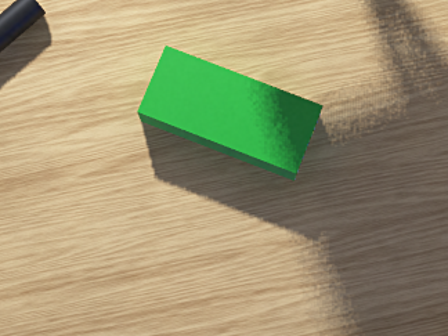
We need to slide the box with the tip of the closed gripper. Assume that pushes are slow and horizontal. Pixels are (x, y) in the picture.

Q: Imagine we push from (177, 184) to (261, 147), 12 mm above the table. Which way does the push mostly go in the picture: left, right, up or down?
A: right

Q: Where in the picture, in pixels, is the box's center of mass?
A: (230, 113)

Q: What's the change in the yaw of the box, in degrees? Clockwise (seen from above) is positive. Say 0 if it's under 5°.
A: -23
